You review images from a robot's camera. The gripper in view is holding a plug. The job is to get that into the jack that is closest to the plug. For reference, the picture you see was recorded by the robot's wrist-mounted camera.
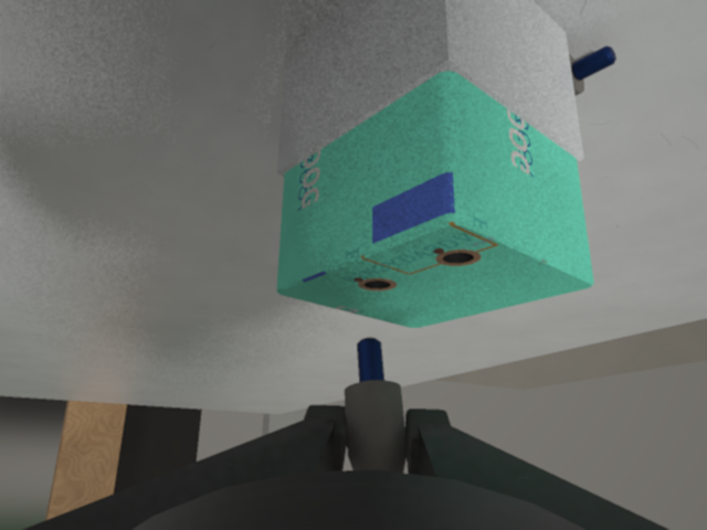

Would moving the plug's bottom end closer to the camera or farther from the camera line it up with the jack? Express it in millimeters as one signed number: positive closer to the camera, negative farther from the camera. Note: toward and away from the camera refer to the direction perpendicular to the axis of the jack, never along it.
-1
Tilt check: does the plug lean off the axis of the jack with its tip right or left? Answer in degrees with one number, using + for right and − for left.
-4.6
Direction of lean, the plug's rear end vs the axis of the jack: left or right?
Right
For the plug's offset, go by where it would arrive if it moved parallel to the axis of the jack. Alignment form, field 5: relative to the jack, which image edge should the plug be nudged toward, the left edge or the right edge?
Right edge
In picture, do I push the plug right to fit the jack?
Yes
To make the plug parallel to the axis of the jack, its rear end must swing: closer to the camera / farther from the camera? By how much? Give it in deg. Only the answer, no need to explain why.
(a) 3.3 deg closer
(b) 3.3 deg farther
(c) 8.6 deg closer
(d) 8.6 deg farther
d
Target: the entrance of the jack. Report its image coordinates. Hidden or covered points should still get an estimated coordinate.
[377, 284]
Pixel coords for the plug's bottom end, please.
[368, 340]
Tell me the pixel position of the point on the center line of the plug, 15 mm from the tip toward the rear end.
[374, 407]
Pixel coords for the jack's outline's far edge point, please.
[377, 288]
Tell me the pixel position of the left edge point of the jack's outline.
[363, 284]
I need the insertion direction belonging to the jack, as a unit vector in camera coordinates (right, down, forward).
[0.02, -0.94, 0.34]
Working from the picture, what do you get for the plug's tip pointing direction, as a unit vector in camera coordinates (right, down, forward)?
[-0.06, -0.87, 0.48]
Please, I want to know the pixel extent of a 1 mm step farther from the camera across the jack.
1.4
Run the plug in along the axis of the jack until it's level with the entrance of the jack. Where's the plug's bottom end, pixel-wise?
[369, 284]
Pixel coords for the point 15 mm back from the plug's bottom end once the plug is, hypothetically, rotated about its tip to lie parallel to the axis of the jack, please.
[368, 410]
